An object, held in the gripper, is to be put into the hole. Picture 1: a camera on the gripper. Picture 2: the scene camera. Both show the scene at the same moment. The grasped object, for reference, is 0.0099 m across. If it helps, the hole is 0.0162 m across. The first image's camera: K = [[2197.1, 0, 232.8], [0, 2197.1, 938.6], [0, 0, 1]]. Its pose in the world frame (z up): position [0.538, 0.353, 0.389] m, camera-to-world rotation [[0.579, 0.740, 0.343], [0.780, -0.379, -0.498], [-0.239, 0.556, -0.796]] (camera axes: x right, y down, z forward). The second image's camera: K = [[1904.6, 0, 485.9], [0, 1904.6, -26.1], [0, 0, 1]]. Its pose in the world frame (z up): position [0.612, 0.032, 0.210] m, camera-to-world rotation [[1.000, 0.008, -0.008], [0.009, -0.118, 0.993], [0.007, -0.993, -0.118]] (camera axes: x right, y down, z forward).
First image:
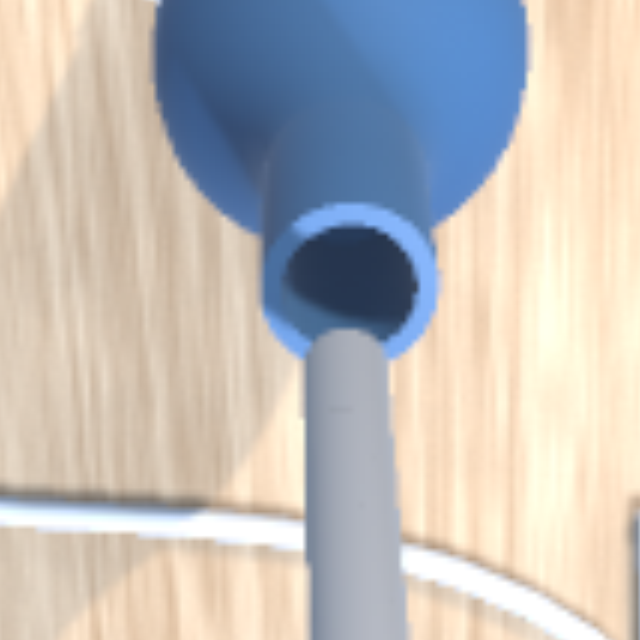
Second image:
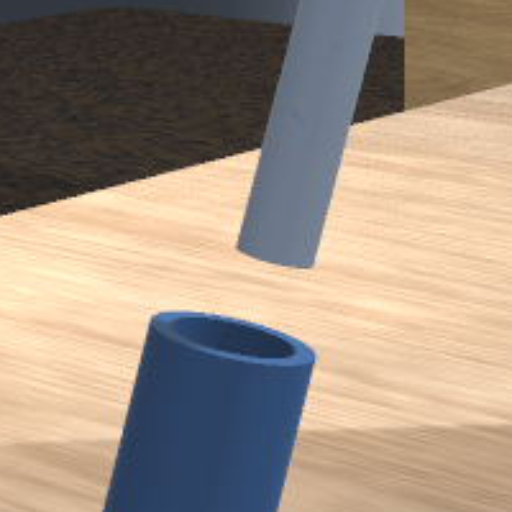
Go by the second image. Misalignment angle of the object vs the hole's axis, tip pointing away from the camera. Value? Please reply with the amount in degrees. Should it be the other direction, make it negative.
0
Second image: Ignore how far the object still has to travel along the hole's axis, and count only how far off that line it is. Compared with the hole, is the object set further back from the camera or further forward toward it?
Further forward
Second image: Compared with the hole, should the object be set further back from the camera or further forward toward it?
Further back
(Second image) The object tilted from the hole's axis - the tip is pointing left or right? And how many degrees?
Left, 1°
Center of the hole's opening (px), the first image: (349, 289)
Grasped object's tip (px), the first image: (345, 367)
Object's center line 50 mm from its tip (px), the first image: (357, 616)
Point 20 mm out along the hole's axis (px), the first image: (352, 371)
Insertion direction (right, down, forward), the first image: [0.02, -0.68, 0.74]
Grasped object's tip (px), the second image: (274, 256)
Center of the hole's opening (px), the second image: (233, 337)
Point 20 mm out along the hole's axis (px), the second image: (271, 183)
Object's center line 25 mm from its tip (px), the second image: (325, 61)
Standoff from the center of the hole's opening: 12 mm
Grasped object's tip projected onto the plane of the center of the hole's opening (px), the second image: (252, 347)
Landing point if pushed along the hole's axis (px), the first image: (343, 320)
